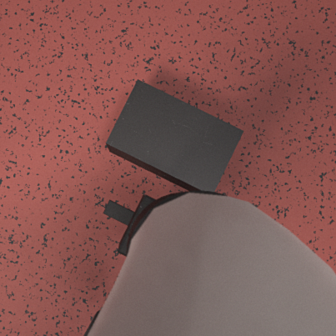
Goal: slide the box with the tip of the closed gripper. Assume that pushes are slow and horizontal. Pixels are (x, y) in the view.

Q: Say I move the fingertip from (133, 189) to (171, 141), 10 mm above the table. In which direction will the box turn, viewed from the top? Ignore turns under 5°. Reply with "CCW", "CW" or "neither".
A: neither

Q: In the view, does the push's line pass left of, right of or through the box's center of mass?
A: Through it

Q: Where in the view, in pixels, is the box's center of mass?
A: (170, 142)

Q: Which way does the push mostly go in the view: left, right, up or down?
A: up
